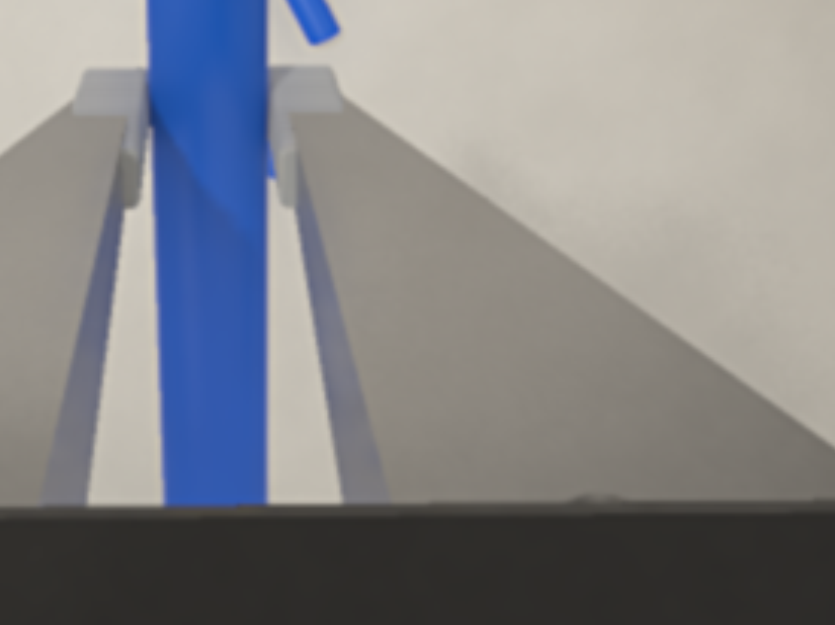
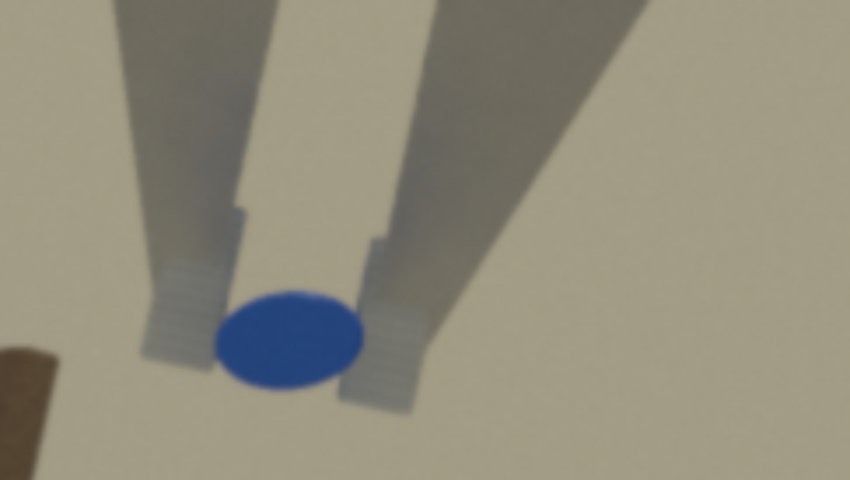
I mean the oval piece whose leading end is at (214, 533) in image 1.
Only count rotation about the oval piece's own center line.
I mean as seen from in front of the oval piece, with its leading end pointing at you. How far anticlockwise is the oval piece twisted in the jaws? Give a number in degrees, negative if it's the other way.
19

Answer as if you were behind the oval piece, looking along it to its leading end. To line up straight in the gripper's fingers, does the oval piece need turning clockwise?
no

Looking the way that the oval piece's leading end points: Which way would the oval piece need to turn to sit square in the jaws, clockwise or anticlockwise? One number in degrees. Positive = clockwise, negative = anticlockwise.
-19
